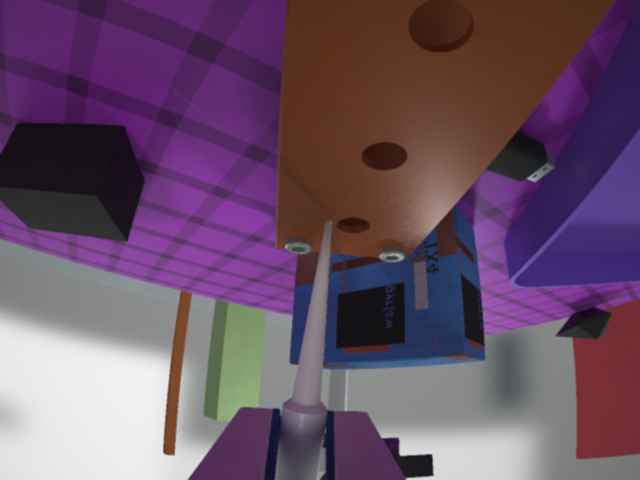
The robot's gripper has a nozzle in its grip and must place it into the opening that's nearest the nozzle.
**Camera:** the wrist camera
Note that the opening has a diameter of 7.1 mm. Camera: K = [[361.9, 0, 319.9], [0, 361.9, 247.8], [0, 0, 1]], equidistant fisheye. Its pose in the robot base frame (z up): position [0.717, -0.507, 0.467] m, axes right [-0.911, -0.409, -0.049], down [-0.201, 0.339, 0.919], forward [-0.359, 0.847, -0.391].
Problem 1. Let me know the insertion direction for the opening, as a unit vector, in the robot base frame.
[0.00, 0.00, -1.00]
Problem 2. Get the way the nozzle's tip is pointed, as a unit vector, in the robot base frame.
[0.03, -0.27, -0.96]
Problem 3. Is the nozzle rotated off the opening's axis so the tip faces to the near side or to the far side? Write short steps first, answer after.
If it were straight, the nozzle would be seen about 63° from end-on
It's seen about 78° from end-on
Its tail end leans 78 - 63 = 15° to the far side, so its tip points to the near side
Answer: Near side
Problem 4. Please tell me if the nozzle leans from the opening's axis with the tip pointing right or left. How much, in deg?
Right, 5°
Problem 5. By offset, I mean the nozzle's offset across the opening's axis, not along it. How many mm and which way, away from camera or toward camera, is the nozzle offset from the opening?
4.2 mm toward the camera.
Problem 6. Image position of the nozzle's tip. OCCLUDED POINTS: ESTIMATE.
[329, 221]
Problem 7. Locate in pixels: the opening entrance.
[353, 225]
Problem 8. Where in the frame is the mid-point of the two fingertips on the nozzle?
[303, 416]
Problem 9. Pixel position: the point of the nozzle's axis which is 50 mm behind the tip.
[297, 466]
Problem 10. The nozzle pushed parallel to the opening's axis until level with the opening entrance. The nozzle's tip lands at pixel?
[329, 215]
